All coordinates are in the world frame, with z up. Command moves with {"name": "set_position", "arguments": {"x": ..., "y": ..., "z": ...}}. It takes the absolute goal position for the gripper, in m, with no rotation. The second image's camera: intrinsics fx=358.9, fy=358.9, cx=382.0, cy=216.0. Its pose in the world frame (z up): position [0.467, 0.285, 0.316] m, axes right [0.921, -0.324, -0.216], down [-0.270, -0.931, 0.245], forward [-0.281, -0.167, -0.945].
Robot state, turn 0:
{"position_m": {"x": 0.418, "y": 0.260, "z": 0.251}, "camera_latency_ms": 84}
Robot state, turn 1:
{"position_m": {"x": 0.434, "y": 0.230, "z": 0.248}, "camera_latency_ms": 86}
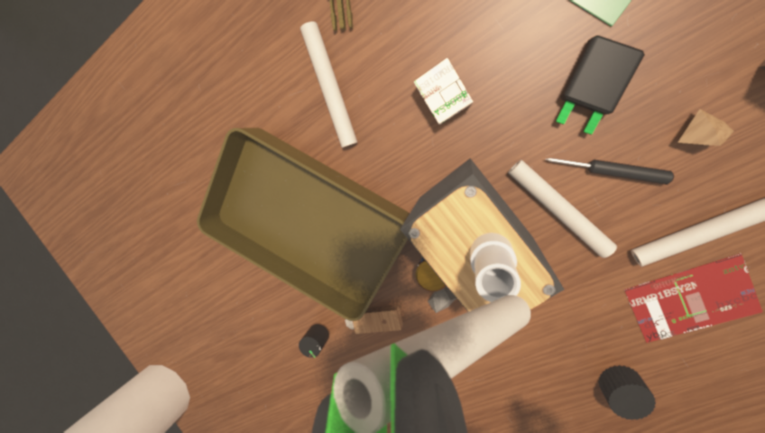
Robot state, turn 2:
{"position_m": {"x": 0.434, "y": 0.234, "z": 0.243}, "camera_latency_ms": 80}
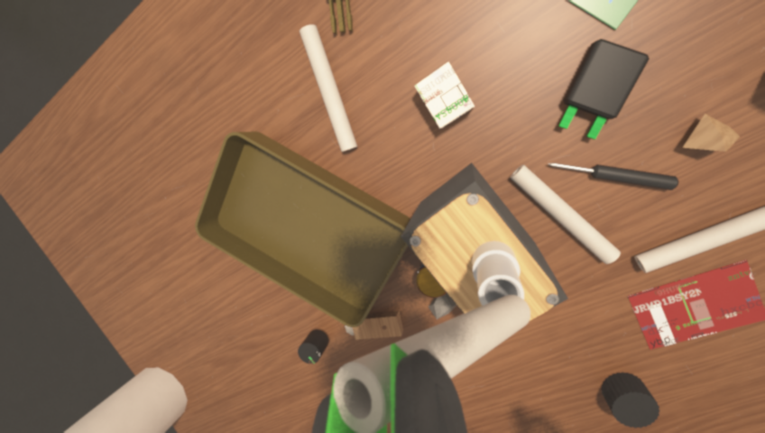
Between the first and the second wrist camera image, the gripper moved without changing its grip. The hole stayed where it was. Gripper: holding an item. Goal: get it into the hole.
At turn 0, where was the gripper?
{"x": 0.418, "y": 0.260, "z": 0.251}
